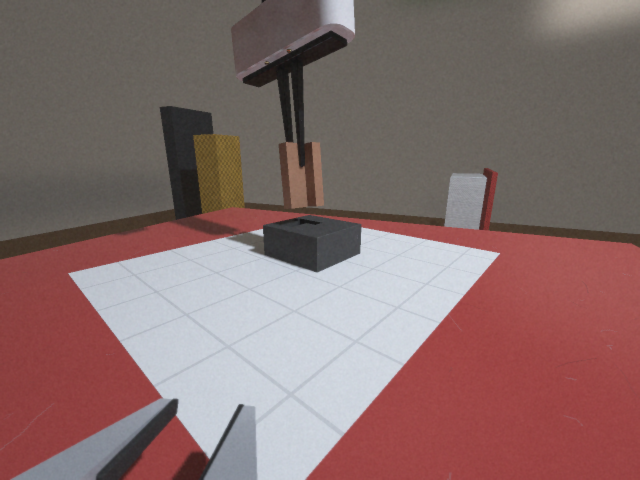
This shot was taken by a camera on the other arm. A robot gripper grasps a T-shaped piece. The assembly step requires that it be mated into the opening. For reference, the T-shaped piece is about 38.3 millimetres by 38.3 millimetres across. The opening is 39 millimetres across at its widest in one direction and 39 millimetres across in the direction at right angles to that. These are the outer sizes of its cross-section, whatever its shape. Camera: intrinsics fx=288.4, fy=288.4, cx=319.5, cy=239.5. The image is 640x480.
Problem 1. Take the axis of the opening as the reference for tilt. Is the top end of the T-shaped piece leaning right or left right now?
Left
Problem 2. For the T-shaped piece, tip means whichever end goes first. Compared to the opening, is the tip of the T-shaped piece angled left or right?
Right.
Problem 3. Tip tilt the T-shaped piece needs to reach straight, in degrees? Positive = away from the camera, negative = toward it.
+7°
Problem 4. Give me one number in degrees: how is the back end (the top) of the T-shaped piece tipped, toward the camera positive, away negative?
-7°
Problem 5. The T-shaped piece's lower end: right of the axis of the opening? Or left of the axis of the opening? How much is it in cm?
Right, 0.15 cm
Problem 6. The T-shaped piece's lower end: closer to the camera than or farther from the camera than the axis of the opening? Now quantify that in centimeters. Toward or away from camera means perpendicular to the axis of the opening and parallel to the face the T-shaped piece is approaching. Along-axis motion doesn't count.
Can't tell exactly from this view: probably between 1.30 cm closer and 0.90 cm farther. A closer look or another angle would help.
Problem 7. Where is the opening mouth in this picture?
(299, 223)
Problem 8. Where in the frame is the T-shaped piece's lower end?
(300, 207)
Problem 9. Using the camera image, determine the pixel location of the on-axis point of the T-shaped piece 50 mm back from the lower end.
(296, 161)
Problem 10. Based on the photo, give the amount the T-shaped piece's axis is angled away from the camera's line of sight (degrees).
87°
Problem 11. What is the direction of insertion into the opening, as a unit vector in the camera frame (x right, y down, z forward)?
[0.00, 0.96, 0.28]
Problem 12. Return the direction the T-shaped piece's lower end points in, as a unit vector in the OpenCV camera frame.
[0.07, 0.98, 0.17]
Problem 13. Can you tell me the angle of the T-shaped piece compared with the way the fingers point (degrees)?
0°
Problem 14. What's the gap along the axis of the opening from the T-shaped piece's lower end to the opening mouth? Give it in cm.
1.89 cm
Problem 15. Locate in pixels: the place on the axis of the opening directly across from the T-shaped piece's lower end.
(299, 207)
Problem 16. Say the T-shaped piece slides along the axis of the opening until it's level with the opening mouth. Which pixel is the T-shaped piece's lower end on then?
(300, 223)
